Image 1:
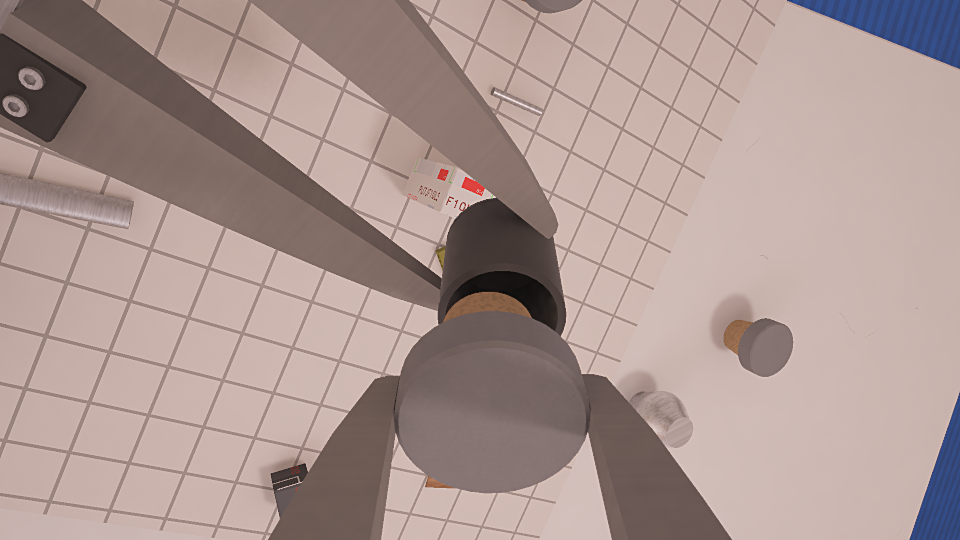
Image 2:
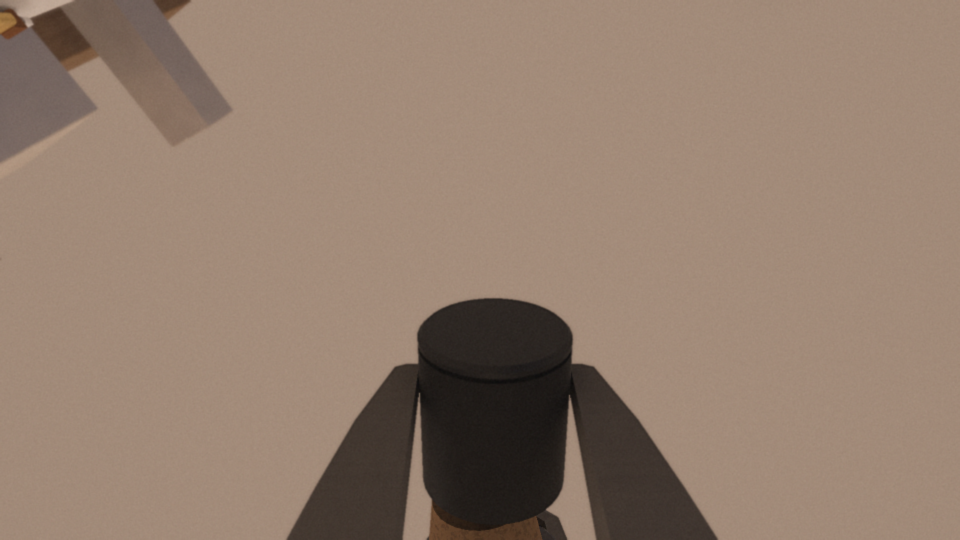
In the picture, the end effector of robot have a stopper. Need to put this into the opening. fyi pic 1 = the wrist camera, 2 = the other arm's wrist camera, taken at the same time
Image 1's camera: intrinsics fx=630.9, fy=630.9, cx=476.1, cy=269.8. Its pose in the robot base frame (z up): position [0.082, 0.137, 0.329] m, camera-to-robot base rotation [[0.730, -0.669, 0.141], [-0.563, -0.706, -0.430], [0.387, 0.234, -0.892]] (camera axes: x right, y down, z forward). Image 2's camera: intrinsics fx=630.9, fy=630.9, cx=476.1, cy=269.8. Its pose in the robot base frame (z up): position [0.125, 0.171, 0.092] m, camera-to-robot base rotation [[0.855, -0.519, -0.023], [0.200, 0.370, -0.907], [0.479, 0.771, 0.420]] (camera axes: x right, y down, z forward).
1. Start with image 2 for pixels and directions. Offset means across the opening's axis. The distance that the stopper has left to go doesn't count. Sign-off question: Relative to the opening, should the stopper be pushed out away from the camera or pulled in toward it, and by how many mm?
Out away from the camera, 2.1 mm
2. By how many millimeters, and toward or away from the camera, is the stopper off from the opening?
2.1 mm toward the camera.
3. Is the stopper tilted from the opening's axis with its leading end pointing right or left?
Left
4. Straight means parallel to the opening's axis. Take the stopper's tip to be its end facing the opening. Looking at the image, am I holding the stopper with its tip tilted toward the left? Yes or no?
Yes
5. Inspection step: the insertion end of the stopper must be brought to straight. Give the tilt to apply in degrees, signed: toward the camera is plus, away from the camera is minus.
1.9°
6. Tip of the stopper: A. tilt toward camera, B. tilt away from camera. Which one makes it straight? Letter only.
A
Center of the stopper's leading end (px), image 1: x=487, y=331
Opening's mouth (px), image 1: x=501, y=318
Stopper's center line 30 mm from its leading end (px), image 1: x=491, y=411
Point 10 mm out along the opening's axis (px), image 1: x=502, y=343
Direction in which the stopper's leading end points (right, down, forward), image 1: [-0.01, -0.46, 0.89]
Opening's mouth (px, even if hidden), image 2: x=493, y=471
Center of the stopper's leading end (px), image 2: x=480, y=494
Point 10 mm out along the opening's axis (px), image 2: x=492, y=505
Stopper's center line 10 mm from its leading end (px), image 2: x=483, y=528
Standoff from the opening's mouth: 4.9 mm
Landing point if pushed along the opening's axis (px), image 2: x=480, y=478
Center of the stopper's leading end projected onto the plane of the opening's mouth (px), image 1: x=488, y=320
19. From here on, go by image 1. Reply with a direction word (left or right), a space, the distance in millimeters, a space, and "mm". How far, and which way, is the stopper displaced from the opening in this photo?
left 3.5 mm
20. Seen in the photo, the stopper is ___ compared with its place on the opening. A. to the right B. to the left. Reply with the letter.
B
